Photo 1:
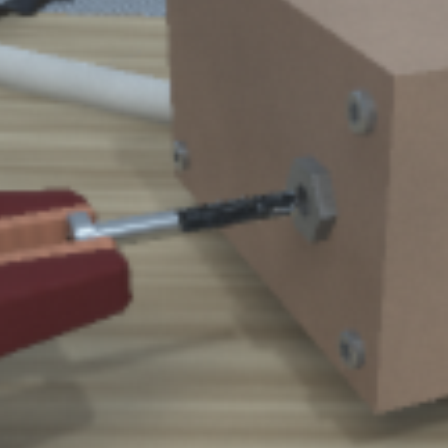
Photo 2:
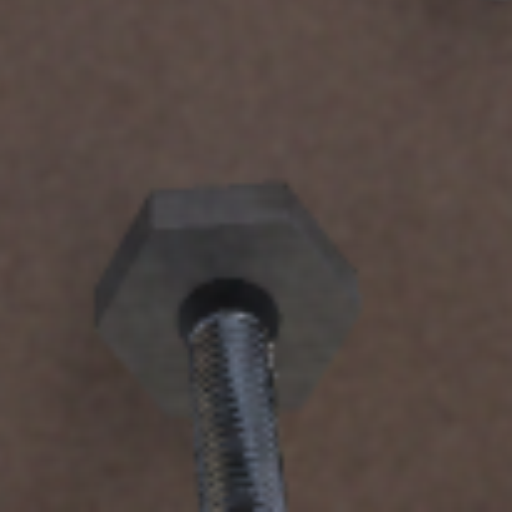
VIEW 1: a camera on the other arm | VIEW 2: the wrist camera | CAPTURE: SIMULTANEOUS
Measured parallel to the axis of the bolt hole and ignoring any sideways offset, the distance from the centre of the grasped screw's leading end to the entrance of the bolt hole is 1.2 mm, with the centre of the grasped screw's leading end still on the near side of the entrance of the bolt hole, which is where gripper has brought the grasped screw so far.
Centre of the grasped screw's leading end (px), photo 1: (292, 202)
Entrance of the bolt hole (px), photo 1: (302, 200)
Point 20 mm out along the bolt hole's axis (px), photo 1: (129, 231)
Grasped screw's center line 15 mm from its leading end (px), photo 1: (164, 224)
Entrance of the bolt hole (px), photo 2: (228, 320)
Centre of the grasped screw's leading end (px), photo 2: (229, 342)
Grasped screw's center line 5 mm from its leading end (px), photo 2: (237, 445)
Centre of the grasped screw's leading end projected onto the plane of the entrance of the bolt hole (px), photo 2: (227, 319)
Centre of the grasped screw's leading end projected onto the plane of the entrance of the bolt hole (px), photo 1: (302, 200)
